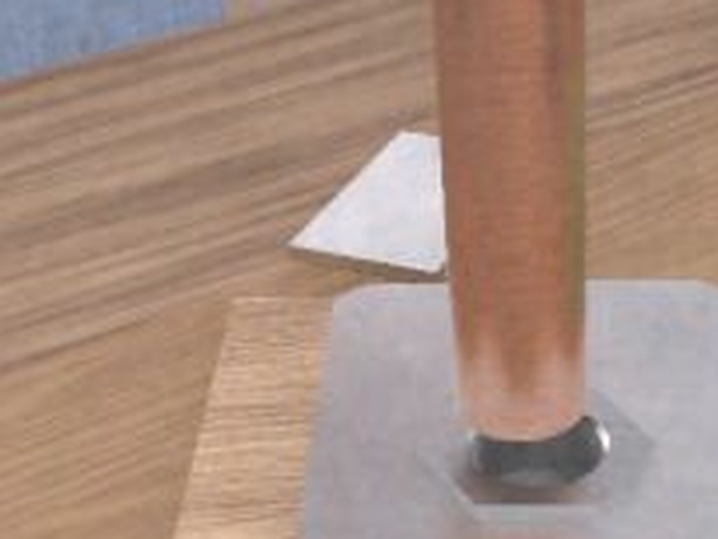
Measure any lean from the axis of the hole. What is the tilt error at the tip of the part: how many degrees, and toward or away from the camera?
2° away from the camera
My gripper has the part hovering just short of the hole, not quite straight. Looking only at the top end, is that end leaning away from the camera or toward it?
Toward the camera.
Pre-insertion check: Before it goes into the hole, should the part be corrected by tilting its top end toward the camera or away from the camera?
Its top end should be tilted 2° away from the camera.
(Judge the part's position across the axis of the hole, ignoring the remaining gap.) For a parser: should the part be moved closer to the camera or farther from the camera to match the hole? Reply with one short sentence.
It should be moved closer to the camera.
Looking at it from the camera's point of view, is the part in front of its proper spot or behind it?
behind
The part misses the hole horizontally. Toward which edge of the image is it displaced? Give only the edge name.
left
